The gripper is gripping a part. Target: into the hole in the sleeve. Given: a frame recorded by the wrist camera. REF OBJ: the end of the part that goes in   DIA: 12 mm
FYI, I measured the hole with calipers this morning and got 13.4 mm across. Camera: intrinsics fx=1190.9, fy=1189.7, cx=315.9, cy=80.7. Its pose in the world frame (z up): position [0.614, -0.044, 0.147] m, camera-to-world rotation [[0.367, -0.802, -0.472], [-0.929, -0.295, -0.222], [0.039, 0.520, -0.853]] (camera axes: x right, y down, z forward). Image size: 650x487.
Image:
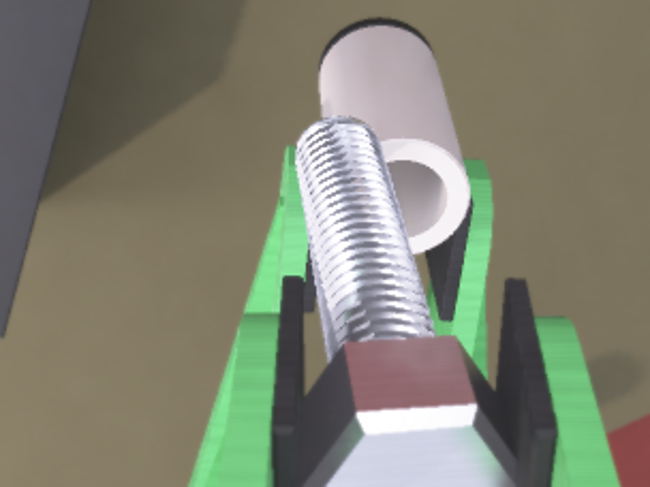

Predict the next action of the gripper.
Tilt the part's back end 4 degrees left, pivoting on its tip. Shift the part 7.6 mm right and 10.0 mm away from the camera. Then guide it straight in.

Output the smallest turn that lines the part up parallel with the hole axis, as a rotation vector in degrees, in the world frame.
[-3, -2, 0]

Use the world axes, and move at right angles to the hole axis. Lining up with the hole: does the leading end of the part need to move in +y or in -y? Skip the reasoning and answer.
-y

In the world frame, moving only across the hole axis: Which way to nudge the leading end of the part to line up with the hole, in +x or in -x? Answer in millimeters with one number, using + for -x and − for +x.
5.0

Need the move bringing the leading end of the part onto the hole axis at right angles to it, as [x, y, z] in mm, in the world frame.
[-5.0, -11.5, 0.5]
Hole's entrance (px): (400, 200)
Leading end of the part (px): (337, 151)
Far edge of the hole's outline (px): (405, 238)
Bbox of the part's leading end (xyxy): [295, 114, 379, 186]
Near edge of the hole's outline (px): (395, 160)
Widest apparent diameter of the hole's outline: 95 px
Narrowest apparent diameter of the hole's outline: 78 px

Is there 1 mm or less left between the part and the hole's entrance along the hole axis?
Yes
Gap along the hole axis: 0.9 mm
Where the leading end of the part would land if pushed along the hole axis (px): (337, 147)
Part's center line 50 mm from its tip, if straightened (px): (364, 416)
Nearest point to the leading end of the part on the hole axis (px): (400, 204)
